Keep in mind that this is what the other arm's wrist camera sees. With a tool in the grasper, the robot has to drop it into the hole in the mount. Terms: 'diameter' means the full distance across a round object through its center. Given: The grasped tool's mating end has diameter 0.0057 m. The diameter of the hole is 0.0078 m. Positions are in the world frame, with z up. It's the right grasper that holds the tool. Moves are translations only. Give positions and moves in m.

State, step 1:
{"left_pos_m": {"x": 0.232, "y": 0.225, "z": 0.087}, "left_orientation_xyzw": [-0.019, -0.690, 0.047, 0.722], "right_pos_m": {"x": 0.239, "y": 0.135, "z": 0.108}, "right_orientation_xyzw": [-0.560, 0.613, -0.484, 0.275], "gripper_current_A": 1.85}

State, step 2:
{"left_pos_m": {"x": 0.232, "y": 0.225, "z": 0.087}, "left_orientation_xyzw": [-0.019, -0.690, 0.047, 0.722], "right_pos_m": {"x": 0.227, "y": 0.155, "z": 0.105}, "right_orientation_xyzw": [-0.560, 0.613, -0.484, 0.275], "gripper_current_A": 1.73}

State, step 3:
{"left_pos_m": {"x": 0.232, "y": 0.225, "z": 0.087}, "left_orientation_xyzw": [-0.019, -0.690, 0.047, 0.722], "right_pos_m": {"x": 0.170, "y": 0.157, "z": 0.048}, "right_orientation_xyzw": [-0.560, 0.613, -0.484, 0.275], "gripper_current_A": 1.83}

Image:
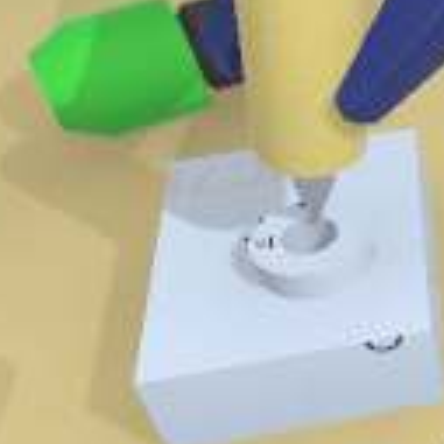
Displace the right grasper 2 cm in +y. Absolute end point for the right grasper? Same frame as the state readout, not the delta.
{"x": 0.170, "y": 0.177, "z": 0.048}
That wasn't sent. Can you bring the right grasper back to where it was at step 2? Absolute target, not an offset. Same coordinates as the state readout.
{"x": 0.227, "y": 0.155, "z": 0.105}
